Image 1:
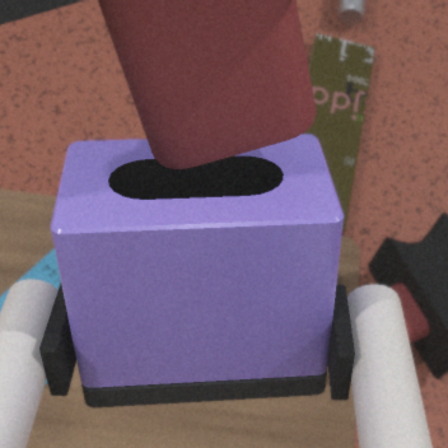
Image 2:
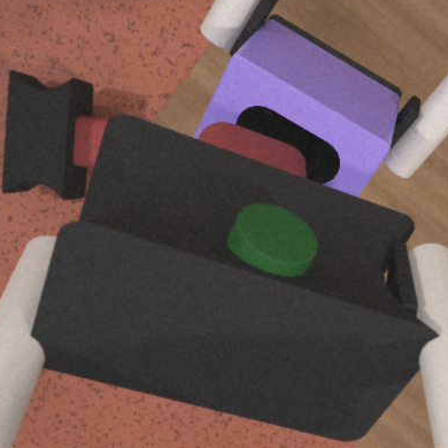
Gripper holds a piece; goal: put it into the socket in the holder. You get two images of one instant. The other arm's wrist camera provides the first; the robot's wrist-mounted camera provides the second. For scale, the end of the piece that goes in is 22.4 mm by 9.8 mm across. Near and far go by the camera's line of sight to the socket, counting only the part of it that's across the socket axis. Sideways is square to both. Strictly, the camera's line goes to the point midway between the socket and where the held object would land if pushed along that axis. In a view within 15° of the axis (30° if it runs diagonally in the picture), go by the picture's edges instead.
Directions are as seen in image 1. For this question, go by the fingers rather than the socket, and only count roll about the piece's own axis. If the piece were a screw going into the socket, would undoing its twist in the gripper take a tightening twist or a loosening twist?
It would take a loosening twist of 22 degrees.
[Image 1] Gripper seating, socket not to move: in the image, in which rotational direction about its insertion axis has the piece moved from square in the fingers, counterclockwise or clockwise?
Clockwise
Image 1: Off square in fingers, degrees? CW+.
+22°
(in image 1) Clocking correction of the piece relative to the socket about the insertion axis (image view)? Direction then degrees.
CW 4 deg
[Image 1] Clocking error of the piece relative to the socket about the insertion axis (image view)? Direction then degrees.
CCW 4 deg
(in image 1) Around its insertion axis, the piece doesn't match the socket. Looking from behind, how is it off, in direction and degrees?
Counter-clockwise by 4°
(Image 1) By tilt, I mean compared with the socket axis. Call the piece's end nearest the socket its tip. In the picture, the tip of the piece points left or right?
right
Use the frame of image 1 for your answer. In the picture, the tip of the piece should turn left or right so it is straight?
left
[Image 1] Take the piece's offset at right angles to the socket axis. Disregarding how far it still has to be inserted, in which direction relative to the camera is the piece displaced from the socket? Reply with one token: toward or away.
away
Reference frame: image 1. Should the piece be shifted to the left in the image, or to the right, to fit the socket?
It should be shifted to the left.
